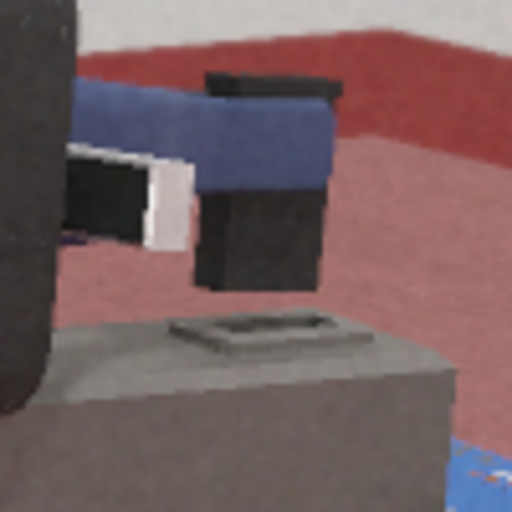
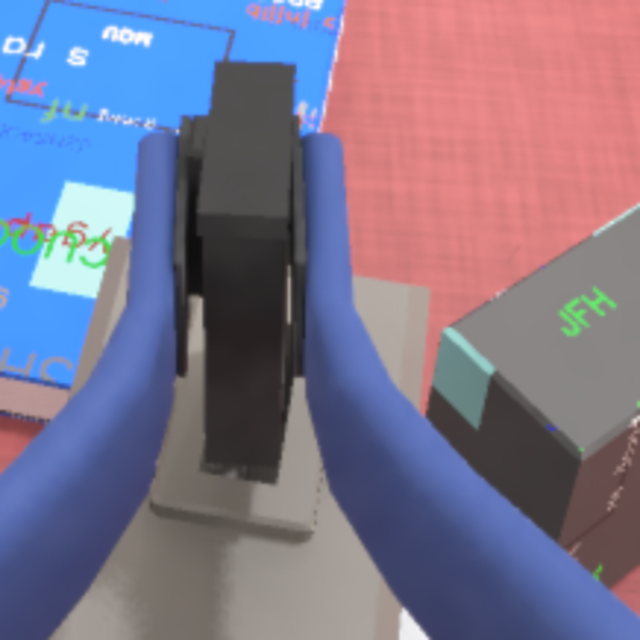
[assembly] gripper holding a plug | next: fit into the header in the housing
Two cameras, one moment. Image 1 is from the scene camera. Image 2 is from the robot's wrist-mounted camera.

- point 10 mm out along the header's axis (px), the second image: (261, 312)
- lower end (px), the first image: (255, 290)
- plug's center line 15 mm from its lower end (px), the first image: (266, 164)
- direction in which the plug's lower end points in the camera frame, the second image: [0.01, 0.85, 0.52]
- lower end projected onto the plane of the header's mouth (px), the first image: (252, 324)
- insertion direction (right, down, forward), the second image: [-0.05, 0.80, 0.59]

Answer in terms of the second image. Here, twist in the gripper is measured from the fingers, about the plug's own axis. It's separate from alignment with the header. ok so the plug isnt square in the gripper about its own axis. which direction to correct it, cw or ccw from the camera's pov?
ccw

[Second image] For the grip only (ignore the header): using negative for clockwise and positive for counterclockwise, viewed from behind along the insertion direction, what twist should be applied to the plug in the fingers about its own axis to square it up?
3°
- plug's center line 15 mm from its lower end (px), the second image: (248, 244)

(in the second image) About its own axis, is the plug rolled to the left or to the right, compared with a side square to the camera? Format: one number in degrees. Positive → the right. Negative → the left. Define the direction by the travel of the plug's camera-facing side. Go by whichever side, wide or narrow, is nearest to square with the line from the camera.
-3
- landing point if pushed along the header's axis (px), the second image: (244, 423)

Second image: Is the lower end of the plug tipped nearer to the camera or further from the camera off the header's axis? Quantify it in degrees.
nearer, 5 degrees

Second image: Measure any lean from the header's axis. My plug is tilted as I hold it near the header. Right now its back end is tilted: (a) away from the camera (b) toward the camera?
a

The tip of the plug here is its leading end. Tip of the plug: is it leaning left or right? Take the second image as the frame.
Right.

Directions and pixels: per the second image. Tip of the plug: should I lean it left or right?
Left.
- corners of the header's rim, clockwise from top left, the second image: (230, 313), (302, 325), (276, 485), (198, 471)

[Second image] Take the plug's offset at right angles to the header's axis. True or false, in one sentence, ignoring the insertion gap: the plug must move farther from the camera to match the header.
True, it must move farther from the camera.

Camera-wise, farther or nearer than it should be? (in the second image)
Nearer
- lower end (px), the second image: (248, 389)
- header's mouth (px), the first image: (272, 323)

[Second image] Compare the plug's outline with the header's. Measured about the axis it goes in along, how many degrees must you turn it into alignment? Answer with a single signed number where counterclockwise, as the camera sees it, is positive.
-5 degrees

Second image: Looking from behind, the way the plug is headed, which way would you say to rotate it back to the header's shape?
Clockwise.
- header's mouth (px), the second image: (252, 395)
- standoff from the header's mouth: 4.1 mm

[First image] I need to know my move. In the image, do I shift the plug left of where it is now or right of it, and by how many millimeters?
Right of it, 2.3 mm
